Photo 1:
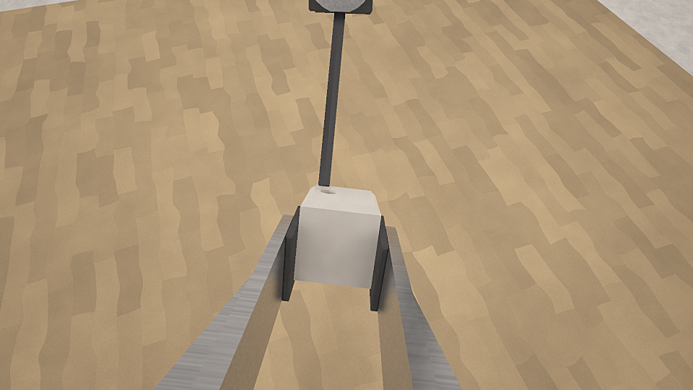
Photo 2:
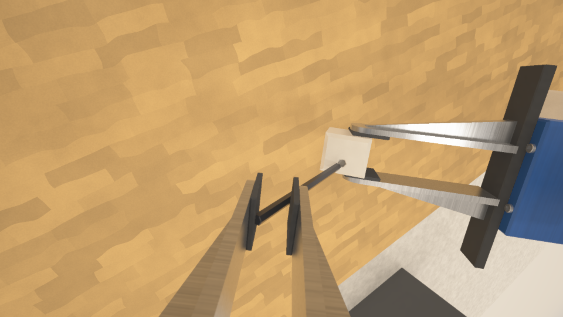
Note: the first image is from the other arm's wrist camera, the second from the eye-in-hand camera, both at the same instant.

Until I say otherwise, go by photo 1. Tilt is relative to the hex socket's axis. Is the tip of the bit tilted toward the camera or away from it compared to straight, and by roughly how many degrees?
Toward the camera, 15°

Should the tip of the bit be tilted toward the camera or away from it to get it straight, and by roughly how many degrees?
Away from the camera, 15°

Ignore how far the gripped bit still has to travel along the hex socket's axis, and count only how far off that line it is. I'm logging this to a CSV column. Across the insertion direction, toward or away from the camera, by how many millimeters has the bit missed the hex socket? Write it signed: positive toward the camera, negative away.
-1.9

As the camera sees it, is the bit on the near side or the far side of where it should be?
the far side

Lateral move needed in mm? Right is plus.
1.6 mm

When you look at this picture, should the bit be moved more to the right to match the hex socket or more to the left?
right

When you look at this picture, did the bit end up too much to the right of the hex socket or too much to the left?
left
